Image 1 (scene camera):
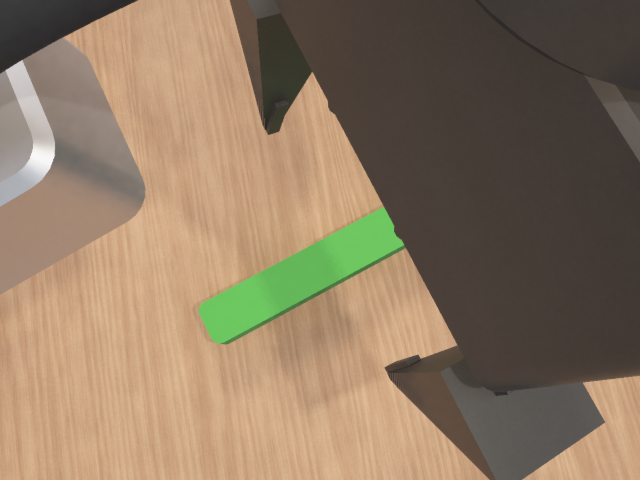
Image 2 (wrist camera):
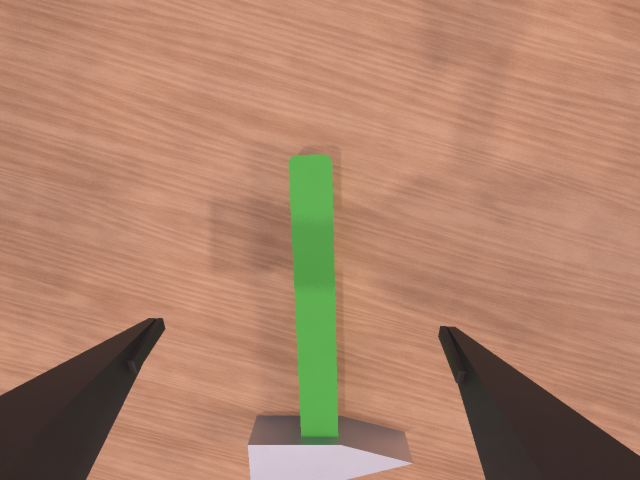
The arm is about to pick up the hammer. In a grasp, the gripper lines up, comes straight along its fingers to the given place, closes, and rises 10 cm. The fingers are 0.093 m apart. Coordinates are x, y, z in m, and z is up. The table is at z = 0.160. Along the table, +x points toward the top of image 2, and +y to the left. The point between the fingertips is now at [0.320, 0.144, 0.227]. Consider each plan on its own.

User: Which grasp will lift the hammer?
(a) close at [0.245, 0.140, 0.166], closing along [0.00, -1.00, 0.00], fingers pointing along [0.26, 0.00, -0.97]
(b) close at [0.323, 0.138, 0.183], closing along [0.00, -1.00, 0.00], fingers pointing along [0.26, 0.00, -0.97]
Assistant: (a)

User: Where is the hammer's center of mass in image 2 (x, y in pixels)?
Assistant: [315, 432]
